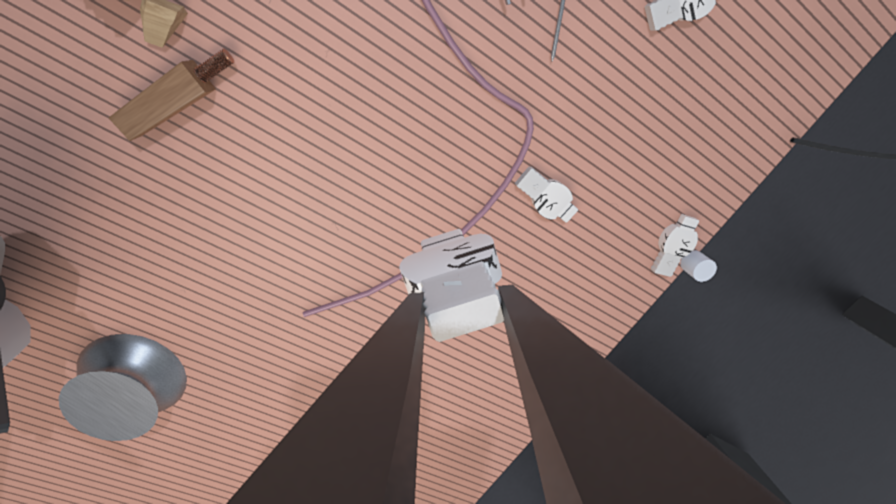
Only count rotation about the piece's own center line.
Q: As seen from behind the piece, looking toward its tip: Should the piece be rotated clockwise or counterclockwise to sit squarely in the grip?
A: clockwise
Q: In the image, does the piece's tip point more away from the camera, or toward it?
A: away
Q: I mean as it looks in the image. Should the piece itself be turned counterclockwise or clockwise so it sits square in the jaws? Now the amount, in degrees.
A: 11° clockwise
